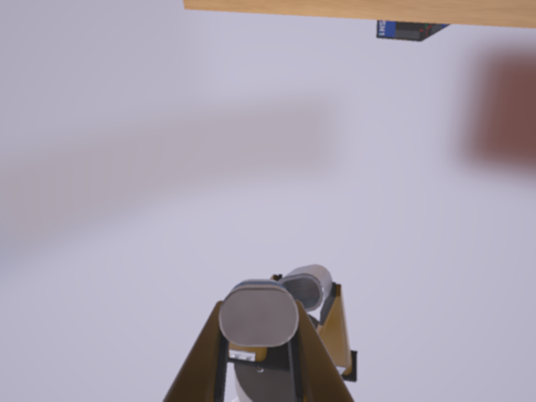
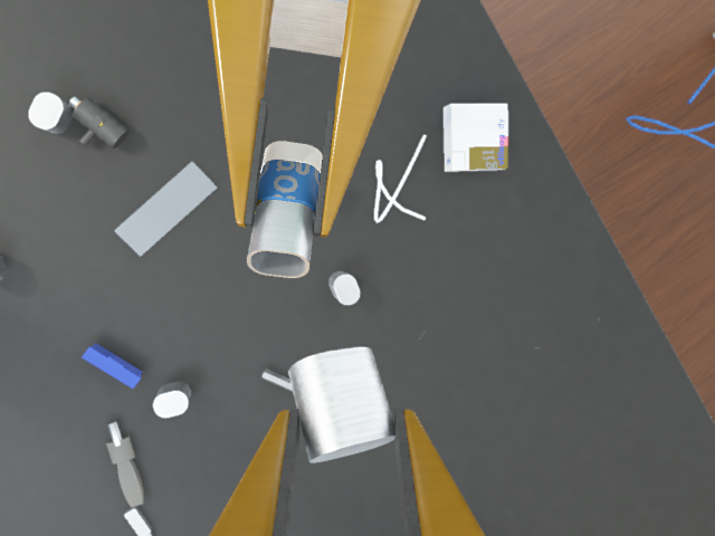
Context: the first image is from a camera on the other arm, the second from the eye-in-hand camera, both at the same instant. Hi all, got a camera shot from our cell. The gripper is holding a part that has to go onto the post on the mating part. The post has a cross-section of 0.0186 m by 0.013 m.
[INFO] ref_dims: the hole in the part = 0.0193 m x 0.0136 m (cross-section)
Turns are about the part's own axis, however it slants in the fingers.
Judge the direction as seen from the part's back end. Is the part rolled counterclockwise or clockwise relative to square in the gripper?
clockwise
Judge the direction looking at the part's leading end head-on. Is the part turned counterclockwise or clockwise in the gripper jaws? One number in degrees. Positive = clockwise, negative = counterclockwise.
-23
